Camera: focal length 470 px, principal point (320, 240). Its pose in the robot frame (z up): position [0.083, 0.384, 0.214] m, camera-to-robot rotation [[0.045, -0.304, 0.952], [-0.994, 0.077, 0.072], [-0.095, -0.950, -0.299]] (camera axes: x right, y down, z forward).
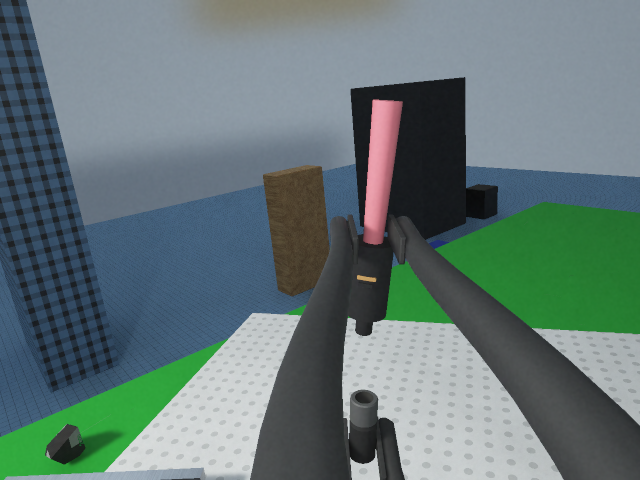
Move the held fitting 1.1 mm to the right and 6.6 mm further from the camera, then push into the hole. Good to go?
Not yet. That move goes the wrong way. Tilt the held fitting's rear end 3° to the left, pivoting on its tip. Shift the held fitting 1.1 mm to the right and 6.6 mm nearer to the camera. Then guide it straight in.

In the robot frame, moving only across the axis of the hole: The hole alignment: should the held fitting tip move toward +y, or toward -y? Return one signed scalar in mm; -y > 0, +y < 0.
+0.6

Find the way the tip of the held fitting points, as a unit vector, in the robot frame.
[0.02, 0.16, -0.99]

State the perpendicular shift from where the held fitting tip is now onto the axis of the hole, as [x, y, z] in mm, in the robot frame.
[-6.7, -0.6, -0.2]

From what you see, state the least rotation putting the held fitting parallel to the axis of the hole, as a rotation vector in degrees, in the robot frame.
[-3, 0, 0]

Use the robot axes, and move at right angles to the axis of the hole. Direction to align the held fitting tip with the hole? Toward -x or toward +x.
-x

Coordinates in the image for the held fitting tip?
(363, 331)

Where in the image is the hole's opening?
(364, 397)

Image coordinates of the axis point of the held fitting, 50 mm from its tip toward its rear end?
(379, 177)

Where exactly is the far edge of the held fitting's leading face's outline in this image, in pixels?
(363, 327)

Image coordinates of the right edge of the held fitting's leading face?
(371, 332)

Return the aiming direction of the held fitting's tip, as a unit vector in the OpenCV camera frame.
[-0.06, 0.94, 0.33]

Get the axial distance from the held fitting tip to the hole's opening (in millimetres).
20.0 mm

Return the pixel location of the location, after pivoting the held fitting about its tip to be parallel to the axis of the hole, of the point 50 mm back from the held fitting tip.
(369, 177)

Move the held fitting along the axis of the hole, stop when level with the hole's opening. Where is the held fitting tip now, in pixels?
(361, 384)
